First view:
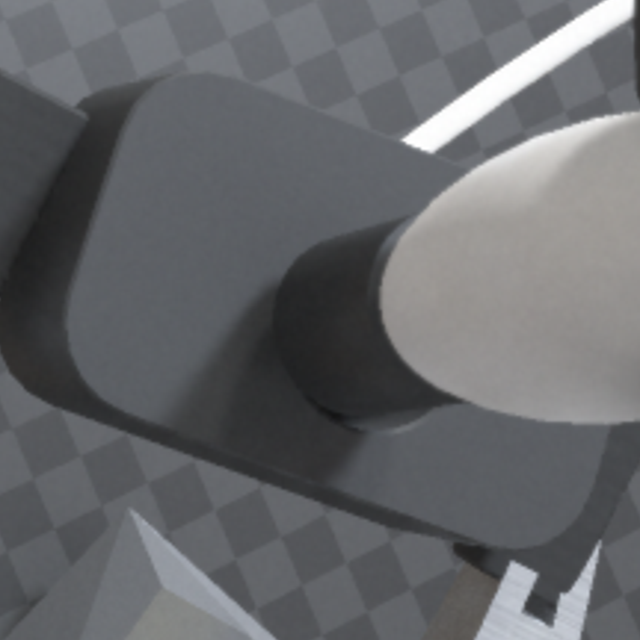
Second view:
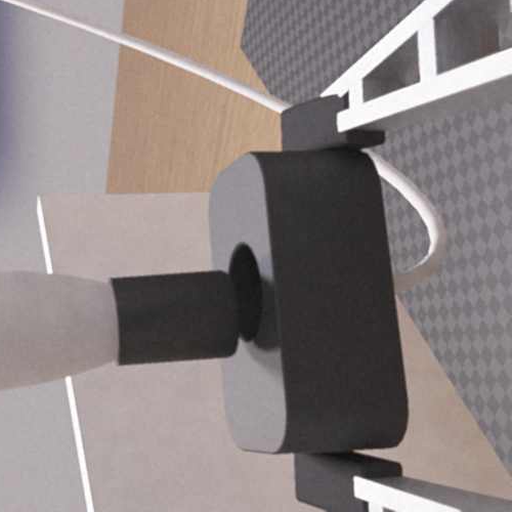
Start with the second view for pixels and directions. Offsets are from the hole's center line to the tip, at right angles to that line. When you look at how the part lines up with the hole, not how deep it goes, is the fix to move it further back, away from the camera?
Yes

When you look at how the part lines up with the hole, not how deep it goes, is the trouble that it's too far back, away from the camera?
No

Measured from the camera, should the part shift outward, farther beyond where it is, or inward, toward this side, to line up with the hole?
Outward

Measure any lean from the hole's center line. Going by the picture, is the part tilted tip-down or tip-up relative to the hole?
tip-up

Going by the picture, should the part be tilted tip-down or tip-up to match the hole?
tip-down

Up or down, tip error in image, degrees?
Up 2.4°

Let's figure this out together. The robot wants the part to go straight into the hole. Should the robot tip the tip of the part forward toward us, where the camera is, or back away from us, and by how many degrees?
Back away from us, 5.3 degrees.

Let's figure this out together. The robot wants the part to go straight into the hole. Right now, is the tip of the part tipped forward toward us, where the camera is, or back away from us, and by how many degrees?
Forward toward us, 5.3 degrees.

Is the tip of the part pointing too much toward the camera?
Yes

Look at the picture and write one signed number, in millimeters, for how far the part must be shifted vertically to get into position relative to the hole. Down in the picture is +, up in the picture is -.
-3.7 mm

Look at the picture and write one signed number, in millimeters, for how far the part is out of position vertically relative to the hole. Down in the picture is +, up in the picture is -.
+3.7 mm

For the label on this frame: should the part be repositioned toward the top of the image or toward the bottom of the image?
Top
